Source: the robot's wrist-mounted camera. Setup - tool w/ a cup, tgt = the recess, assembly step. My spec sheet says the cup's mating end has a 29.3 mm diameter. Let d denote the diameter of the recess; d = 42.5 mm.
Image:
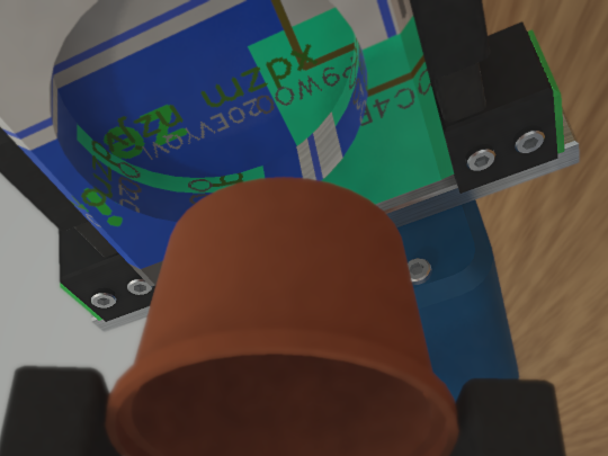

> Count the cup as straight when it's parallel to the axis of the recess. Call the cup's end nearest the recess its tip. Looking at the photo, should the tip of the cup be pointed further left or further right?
It should be pointed further left.
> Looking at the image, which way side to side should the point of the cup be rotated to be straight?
Left
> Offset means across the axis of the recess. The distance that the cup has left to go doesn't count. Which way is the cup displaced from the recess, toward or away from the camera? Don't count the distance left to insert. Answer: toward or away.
away
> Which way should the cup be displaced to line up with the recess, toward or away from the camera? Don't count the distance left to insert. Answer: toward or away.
toward
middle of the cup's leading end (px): (285, 263)
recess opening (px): (212, 114)
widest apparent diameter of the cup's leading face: 235 px
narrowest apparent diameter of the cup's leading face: 152 px
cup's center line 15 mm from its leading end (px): (282, 366)
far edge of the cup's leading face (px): (292, 329)
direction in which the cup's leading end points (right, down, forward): [0.04, -0.88, 0.48]
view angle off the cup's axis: 51°
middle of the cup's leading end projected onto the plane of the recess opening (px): (262, 131)
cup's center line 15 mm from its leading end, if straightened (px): (303, 365)
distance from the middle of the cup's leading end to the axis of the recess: 7.7 mm
